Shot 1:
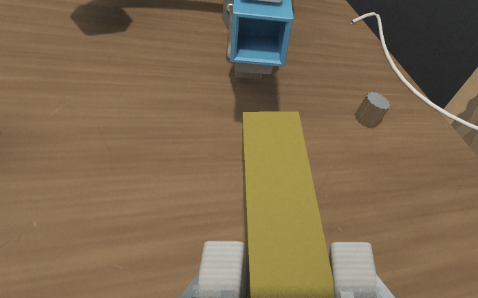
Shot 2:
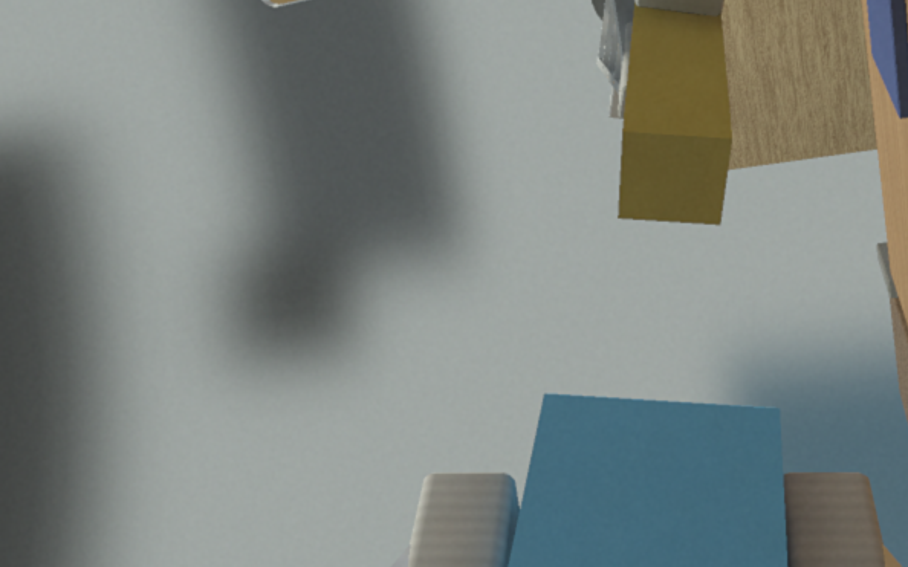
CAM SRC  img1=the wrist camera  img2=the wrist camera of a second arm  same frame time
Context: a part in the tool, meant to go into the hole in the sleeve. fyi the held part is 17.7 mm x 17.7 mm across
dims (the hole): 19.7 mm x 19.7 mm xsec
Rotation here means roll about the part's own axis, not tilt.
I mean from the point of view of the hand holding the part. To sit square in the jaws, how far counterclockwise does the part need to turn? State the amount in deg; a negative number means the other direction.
4.9
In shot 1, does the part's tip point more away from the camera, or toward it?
away
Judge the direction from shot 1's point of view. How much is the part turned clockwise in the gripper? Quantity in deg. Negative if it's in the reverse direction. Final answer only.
4.9
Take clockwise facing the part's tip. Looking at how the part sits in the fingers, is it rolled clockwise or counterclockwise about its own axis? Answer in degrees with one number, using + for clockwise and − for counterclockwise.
-4.9
